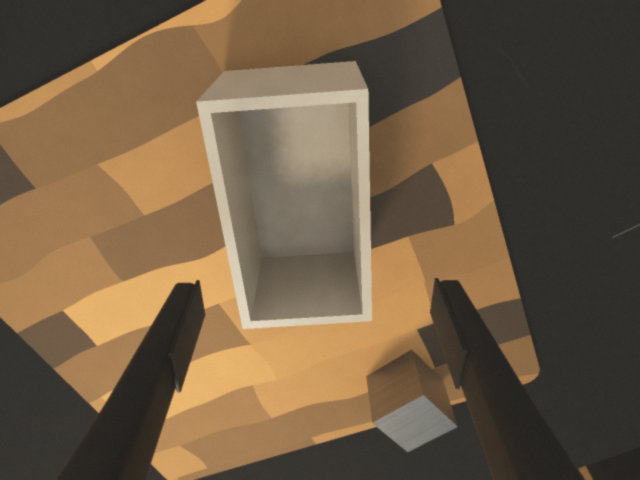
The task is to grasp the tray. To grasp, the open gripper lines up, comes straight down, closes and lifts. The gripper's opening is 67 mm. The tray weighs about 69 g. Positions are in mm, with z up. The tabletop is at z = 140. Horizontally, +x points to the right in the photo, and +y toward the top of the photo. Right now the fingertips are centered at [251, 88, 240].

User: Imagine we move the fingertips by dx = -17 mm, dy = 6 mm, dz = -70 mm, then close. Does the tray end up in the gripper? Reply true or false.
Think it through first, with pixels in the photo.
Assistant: Open fingertips: [194, 183] and [355, 181]
Their height above the table: 30 mm
Way in: a finger hits the tray at [361, 191].
Answer: false

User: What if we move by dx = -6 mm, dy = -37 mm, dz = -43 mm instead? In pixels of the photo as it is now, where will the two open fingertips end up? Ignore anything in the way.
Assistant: [220, 306] and [382, 304]

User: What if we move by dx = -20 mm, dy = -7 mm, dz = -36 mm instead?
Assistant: [169, 252] and [352, 250]

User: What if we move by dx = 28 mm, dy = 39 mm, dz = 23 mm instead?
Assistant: [288, 212] and [613, 209]

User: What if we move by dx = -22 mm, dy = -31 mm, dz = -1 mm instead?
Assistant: [147, 372] and [351, 370]
